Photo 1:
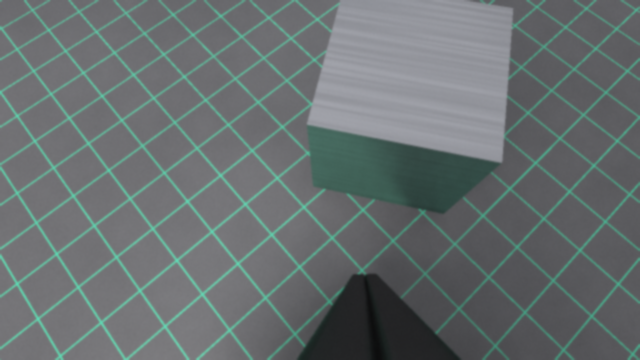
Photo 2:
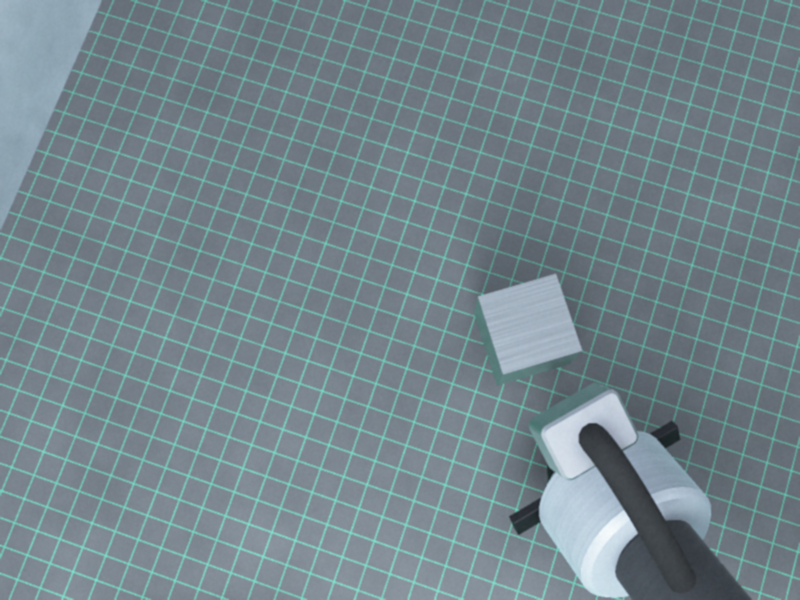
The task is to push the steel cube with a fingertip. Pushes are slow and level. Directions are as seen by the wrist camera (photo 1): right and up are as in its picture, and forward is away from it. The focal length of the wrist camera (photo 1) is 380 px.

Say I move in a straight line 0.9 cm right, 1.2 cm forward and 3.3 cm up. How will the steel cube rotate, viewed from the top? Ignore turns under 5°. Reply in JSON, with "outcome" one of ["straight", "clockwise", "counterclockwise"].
{"outcome": "straight"}
